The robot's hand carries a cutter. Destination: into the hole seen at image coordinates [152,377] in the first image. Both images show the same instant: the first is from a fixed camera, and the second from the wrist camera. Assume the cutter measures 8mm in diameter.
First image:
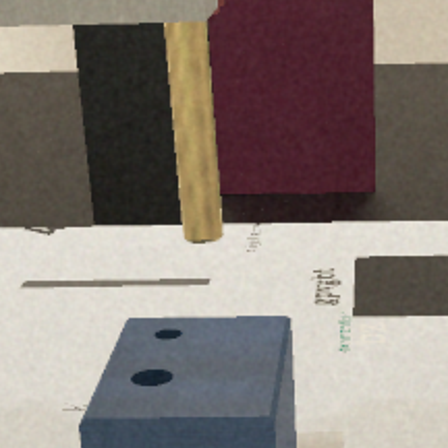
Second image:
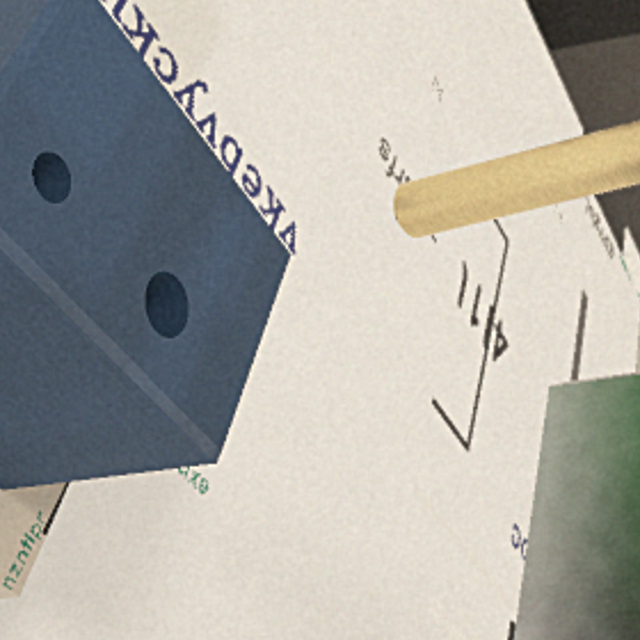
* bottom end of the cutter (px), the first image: (203, 240)
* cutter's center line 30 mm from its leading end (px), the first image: (190, 85)
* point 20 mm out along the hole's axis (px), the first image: (143, 288)
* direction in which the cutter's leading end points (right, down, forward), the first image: [0.06, 0.94, 0.33]
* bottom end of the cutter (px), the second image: (406, 211)
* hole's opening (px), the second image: (167, 304)
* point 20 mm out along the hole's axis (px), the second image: (301, 283)
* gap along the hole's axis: 30.9 mm
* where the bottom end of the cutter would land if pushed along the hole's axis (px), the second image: (209, 244)
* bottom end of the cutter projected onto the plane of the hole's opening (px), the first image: (213, 382)
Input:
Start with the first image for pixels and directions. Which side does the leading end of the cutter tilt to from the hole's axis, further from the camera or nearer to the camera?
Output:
nearer
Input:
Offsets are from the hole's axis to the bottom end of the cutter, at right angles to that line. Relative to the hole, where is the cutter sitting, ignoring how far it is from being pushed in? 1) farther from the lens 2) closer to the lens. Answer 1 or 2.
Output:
2
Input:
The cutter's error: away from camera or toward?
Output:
Toward the camera.
